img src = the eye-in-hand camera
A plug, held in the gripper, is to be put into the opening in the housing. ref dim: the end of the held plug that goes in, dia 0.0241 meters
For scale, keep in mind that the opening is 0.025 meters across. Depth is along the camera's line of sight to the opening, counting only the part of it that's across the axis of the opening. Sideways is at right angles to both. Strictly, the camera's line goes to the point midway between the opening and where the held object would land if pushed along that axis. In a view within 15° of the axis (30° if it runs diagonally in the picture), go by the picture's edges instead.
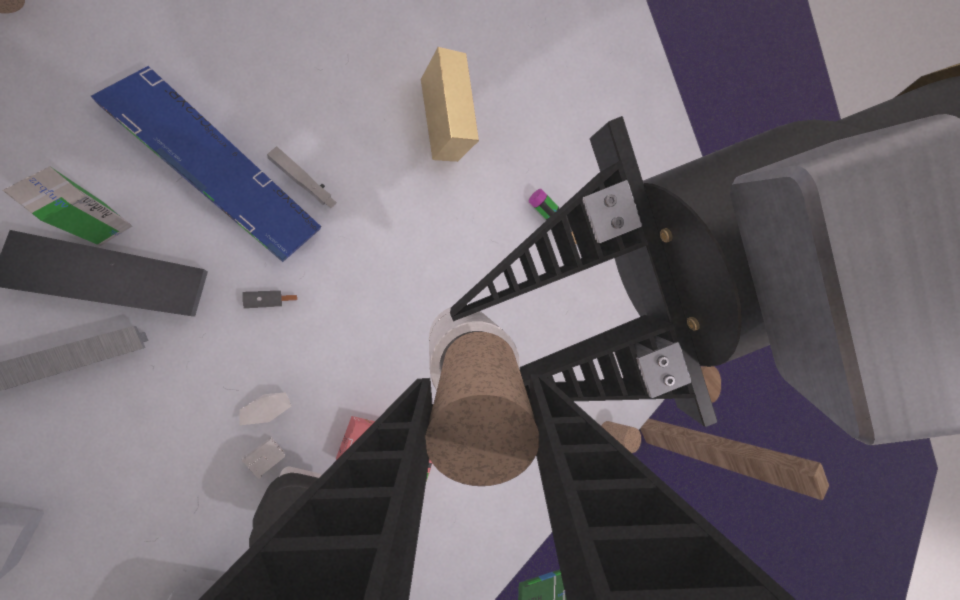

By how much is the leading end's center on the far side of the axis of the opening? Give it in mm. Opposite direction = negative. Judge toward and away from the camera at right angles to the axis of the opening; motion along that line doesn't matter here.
-3.3
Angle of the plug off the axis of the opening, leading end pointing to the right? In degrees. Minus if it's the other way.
13
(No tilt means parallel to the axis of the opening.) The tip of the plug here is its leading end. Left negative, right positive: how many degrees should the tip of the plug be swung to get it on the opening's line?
-13°
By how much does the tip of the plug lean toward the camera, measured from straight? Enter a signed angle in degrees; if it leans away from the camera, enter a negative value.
10°
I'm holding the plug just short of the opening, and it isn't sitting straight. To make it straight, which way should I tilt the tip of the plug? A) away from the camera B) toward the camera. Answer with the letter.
A
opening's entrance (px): x=475, y=366
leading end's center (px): x=480, y=364
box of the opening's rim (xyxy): [439, 330, 511, 401]
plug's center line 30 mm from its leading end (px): x=482, y=430
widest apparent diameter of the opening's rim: 73 px
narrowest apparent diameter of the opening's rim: 69 px
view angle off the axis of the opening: 18°
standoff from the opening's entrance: 9.8 mm
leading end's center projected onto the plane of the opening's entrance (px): x=475, y=356
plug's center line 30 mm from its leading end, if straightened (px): x=499, y=400
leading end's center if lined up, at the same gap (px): x=480, y=375
